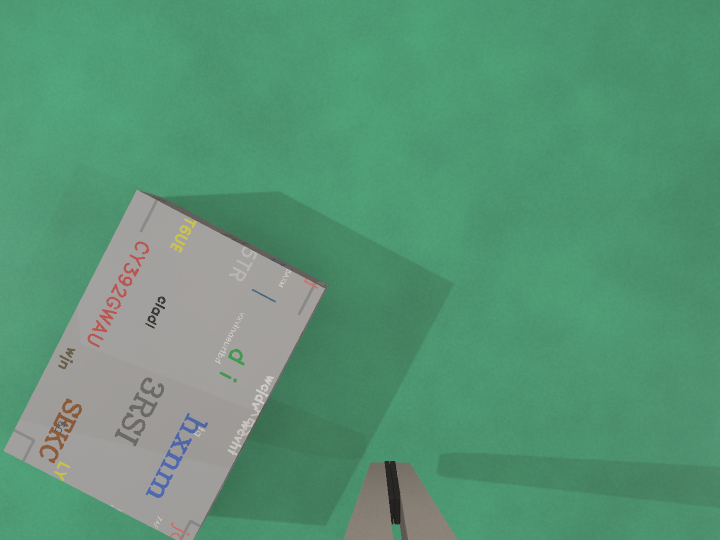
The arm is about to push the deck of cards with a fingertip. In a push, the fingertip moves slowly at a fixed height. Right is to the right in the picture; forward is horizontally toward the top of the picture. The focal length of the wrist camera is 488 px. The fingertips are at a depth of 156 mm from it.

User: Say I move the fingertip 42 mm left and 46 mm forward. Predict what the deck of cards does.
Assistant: It slides, and turns counterclockwise by about 20° (seen from above).
